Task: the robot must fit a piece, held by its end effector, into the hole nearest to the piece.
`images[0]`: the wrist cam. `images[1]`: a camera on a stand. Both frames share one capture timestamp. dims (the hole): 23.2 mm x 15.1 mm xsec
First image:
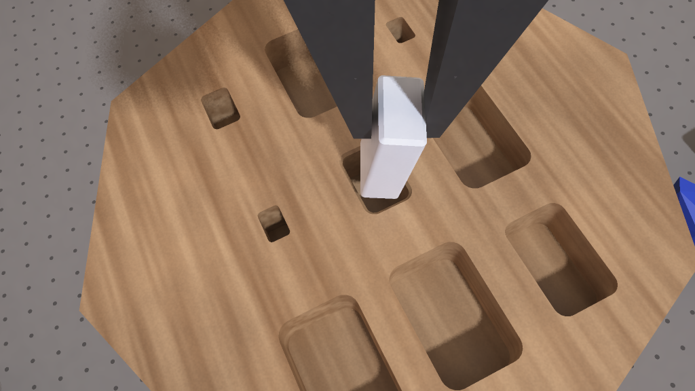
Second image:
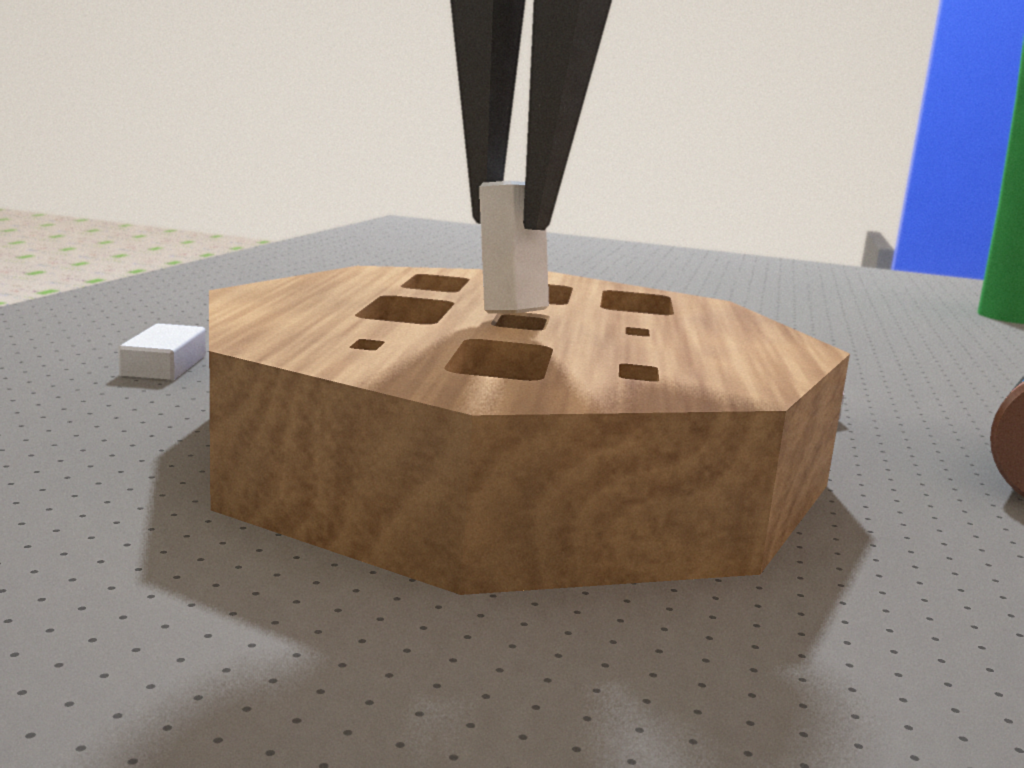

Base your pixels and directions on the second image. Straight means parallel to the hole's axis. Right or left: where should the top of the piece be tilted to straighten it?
right
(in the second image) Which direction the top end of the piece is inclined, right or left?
It is inclined to the left.
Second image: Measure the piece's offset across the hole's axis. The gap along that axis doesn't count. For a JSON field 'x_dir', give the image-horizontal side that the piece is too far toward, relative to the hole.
left
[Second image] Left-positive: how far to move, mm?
-2 mm
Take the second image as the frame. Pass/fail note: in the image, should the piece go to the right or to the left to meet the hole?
To the right
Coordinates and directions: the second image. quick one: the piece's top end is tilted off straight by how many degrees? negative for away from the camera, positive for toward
-8°
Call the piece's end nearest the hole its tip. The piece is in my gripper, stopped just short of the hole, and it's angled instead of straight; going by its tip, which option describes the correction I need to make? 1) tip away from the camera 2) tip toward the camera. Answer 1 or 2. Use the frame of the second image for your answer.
1
